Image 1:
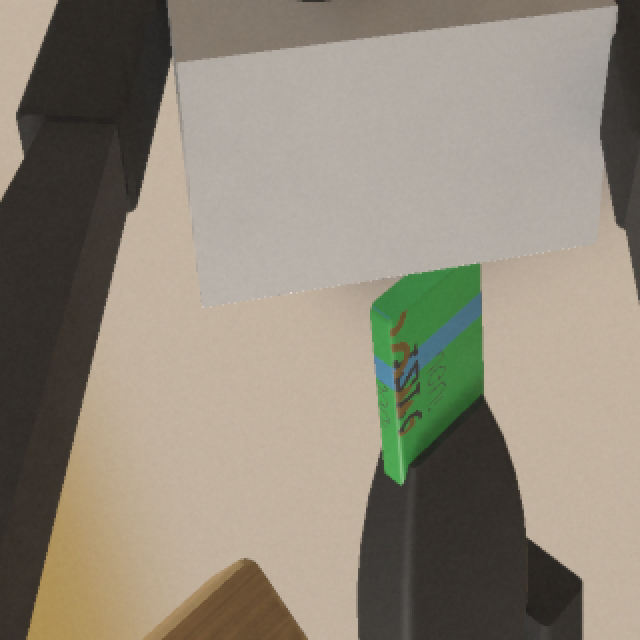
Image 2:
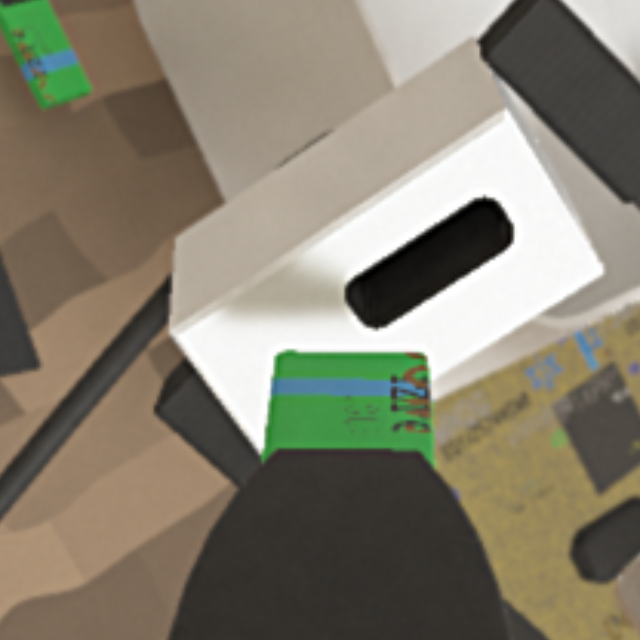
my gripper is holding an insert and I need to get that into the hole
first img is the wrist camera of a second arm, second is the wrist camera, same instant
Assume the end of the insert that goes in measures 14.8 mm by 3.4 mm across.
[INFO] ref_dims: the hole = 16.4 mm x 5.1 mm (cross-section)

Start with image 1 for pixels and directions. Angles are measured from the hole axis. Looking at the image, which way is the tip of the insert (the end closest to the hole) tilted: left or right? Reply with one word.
left

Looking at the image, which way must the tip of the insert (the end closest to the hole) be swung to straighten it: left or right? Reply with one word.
right

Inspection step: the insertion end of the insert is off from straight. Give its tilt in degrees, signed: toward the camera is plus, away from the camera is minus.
3°

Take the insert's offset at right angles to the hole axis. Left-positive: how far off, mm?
-10.4 mm

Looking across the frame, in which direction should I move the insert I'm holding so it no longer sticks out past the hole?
To the left.

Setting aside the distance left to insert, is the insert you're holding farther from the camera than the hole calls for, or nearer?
Farther

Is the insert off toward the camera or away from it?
away
